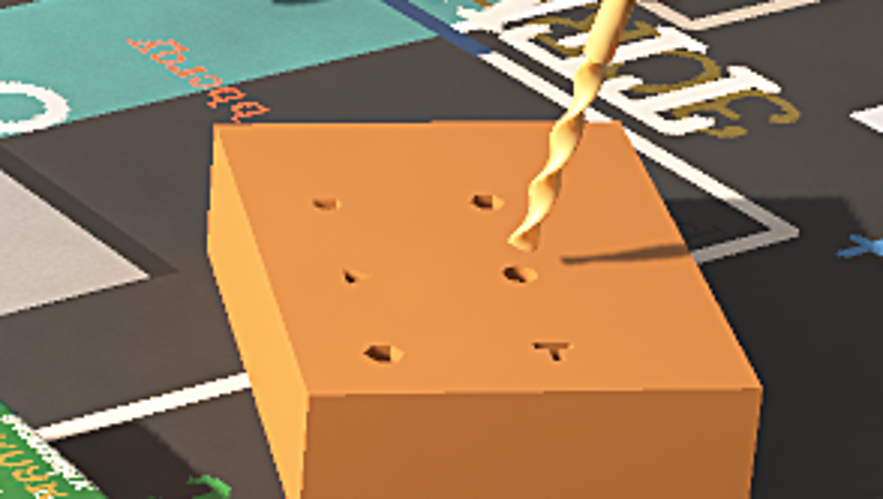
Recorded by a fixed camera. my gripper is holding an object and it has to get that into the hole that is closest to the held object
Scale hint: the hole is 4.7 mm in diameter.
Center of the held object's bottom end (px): (522, 245)
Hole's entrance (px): (520, 274)
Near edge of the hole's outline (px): (519, 281)
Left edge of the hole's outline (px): (502, 272)
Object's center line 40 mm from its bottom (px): (612, 20)
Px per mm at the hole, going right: 7.4
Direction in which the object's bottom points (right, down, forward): [-0.22, 0.74, 0.64]
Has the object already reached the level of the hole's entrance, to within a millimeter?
No
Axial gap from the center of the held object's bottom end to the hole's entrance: 3.7 mm
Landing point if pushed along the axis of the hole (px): (520, 269)
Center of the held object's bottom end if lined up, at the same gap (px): (522, 249)
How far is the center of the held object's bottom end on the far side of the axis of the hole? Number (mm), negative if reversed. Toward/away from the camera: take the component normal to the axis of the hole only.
1.3
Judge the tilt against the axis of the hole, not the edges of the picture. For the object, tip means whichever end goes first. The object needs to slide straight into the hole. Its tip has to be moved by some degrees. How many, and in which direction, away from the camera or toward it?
13.4 degrees, toward the camera.
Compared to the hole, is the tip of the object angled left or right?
Left.
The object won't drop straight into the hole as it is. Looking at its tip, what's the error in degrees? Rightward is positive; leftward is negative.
-12.5°
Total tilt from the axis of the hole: 18.2 degrees
